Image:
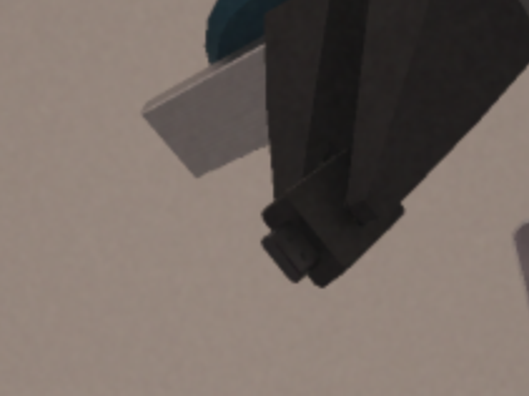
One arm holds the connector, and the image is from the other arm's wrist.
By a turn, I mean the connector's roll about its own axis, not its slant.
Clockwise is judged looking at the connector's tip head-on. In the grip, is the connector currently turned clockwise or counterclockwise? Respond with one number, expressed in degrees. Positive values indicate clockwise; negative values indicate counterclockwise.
-14
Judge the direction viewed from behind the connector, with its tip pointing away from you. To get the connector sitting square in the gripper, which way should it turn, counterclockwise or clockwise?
Counterclockwise
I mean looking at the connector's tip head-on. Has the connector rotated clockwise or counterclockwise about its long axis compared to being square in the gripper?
Counterclockwise
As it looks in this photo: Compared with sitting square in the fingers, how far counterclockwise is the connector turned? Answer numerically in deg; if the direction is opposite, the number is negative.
+14
